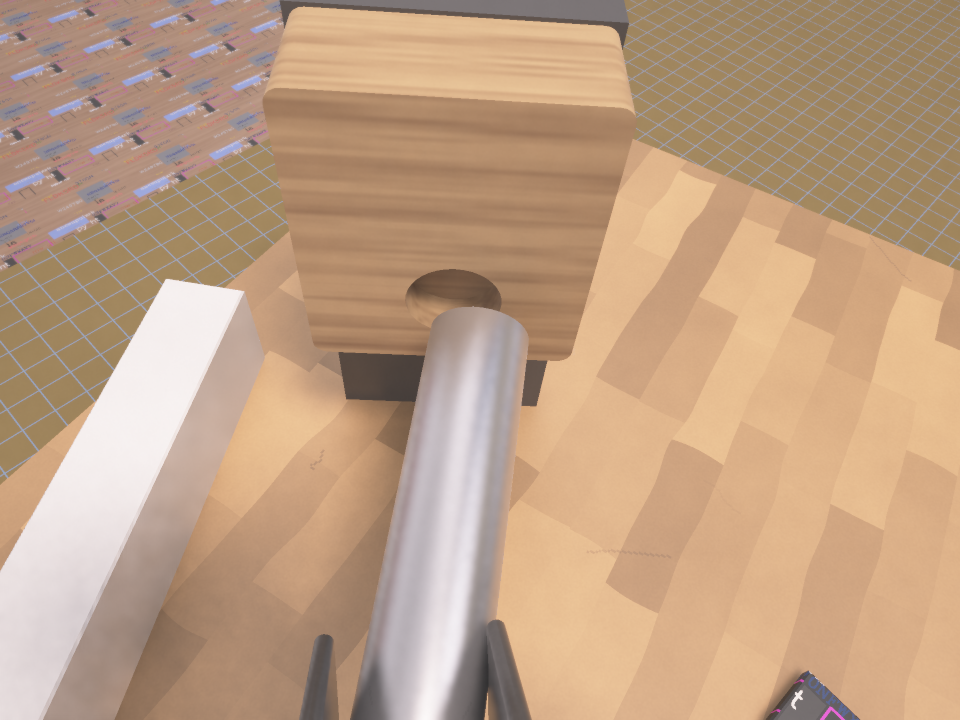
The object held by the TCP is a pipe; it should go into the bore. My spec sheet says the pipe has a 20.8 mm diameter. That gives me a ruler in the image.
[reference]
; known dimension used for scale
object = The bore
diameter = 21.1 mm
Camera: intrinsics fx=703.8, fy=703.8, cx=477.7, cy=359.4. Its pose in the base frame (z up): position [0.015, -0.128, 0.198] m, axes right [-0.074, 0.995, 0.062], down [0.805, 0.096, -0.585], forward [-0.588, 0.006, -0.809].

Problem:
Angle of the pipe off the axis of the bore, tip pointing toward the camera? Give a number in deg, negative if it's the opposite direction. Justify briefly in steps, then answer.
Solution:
If it were straight, the pipe would be seen about 52° from end-on
It's seen about 57° from end-on
Its rear end leans 57 - 52 = 5° away from the camera, so its tip points toward the camera
Answer: 5
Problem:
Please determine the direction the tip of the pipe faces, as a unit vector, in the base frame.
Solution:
[-0.99, 0.06, 0.08]
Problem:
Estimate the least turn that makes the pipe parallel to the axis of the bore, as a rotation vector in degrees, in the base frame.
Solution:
[0, -5, 7]
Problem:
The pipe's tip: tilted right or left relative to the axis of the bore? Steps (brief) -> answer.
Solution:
Tip at (479, 336)
50 mm back along its center line: (441, 573)
If it were straight, that would be at (478, 569)
The difference has a component of 36.9 px left
At about 5.83 px/mm, that's 36.9 / 5.83 = 6.3 mm
Its rear end leans asin(6.3 / 50) = 7° that way, so its tip points right
Answer: Right
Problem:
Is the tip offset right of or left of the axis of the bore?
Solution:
Right
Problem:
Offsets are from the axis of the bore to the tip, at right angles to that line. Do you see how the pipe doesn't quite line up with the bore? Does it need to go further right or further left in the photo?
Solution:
It needs to go further left.
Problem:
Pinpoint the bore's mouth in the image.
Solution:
(453, 302)
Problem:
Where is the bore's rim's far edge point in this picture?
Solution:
(453, 332)
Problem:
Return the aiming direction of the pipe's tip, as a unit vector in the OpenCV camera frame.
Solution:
[0.13, -0.84, 0.52]
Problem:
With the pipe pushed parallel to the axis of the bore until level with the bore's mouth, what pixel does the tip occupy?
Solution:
(479, 302)
